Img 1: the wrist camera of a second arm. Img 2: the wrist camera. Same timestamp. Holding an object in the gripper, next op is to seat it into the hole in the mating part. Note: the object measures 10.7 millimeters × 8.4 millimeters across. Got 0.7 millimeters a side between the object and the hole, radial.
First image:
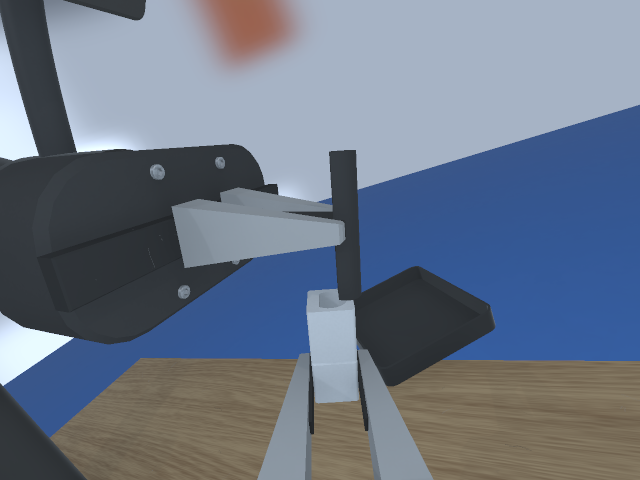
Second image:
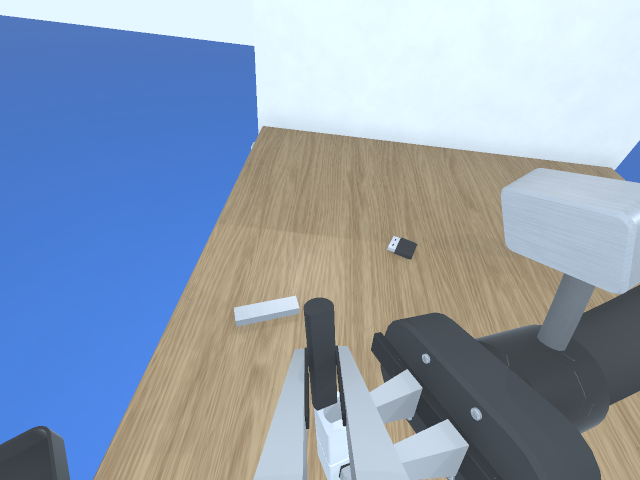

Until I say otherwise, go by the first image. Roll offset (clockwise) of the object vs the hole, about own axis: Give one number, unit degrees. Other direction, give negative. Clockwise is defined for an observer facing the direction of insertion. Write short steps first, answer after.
Across its tip, its midline runs from x=335, y=294 to x=358, y=292
Matched to the hole, that would run from x=335, y=294 to x=358, y=292
So it's rolled about 0°
So: 0
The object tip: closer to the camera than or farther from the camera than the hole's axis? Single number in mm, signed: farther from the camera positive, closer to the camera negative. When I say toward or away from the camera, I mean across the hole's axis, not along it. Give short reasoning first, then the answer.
The first image: tip at x=346, y=293, hole at x=329, y=299
The second image: tip at x=324, y=400, hole at x=338, y=410
Let g be the gap along the axis, d the offset away from the first image's camera, and s the offset to the right in the first image
s ≈ 6.1 mm
In the first image it looks 1.7 mm out along the axis: 0.88 g + 0.47 d - 0.01 s = 1.7
In the second image it looks -5.6 mm across the axis (right is positive): -0.93 d - 0.37 s = -5.6
Solving: g = 0.1 mm, d = 3.6 mm
So: 3.6
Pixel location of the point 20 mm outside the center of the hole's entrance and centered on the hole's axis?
x=326, y=245
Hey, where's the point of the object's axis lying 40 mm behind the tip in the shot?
x=340, y=182
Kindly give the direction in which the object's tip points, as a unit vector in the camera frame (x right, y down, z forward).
[0.07, 0.95, 0.30]
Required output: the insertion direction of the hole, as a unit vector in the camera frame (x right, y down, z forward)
[0.07, 0.95, 0.30]
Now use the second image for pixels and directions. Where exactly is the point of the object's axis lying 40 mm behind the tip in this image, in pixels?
x=320, y=328
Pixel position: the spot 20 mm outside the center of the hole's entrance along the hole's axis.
x=337, y=376
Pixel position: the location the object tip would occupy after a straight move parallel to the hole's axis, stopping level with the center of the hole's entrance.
x=324, y=400
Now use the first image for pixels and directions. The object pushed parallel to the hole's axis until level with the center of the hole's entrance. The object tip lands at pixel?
x=346, y=293
